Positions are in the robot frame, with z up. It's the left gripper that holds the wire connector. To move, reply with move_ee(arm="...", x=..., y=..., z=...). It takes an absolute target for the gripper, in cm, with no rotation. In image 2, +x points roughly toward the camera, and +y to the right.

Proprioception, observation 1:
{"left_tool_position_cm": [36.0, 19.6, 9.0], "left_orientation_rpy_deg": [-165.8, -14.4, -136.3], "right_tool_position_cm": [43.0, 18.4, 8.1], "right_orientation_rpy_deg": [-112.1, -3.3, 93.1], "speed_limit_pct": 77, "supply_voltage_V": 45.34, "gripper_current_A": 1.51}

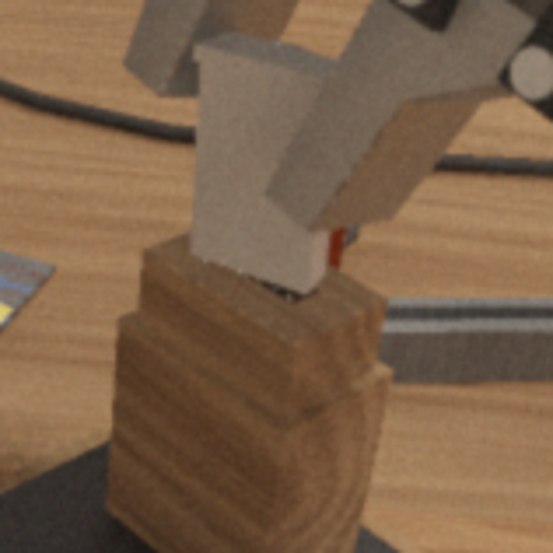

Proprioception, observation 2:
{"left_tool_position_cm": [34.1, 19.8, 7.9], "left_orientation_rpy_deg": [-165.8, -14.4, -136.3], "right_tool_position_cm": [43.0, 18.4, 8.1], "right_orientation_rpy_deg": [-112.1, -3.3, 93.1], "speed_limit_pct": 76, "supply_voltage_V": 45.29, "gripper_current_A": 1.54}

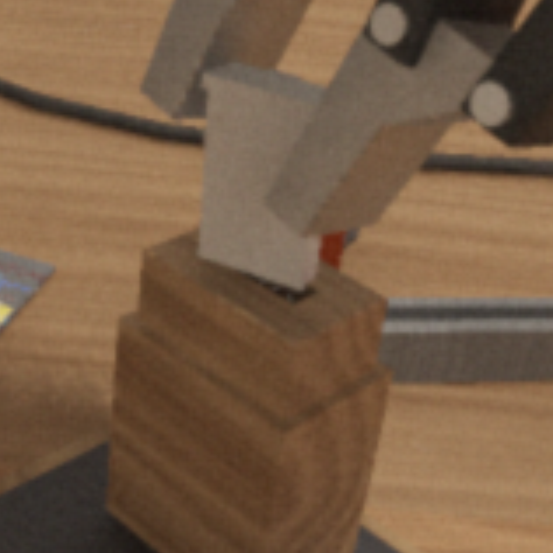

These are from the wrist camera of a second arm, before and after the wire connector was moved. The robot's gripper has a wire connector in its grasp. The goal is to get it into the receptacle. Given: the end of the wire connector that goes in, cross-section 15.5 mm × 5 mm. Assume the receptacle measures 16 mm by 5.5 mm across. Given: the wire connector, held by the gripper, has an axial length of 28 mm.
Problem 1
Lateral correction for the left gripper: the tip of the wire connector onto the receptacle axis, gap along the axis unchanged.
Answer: move_ee(arm="left", x=34.0, y=19.9, z=7.9)

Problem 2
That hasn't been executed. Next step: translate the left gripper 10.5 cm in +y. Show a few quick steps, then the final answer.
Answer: Now at [34.1, 19.8, 7.9]
Move by [0.0, 10.5, 0.0]
x: 34.1 + 0.0 = 34.1
y: 19.8 + 10.5 = 30.3
z: 7.9 + 0.0 = 7.9
=> move_ee(arm="left", x=34.1, y=30.3, z=7.9)

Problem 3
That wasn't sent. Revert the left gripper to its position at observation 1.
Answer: move_ee(arm="left", x=36.0, y=19.6, z=9.0)
